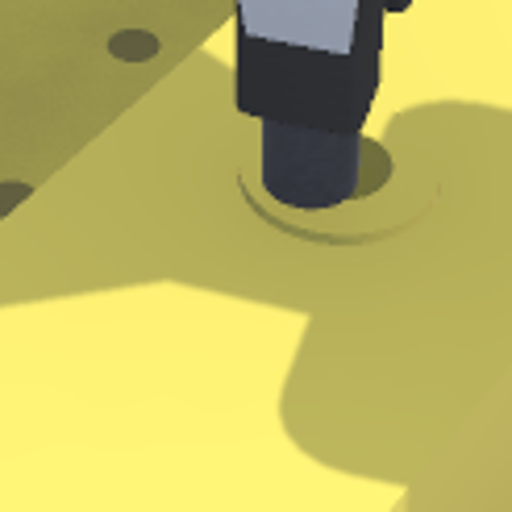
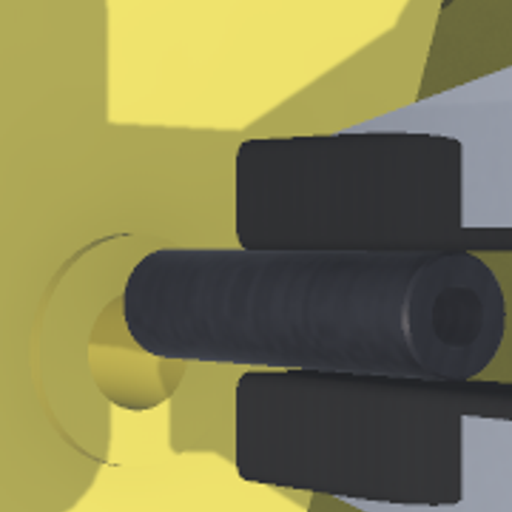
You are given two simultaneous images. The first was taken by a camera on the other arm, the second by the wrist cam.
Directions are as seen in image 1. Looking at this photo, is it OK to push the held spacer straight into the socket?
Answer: No. Shift the held spacer 2.3 mm right and 2.7 mm away from the camera. Then slide it straight in.
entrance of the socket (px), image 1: (340, 164)
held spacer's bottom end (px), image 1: (309, 176)
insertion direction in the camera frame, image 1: [-0.07, 0.62, 0.78]
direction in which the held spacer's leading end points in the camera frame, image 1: [-0.07, 0.62, 0.78]
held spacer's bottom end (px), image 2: (169, 303)
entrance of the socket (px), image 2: (138, 350)
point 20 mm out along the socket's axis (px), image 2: (361, 368)
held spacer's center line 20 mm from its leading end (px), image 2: (397, 313)
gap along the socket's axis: 1.1 mm
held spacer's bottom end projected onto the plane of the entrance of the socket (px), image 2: (158, 302)
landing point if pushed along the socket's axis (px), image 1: (309, 187)
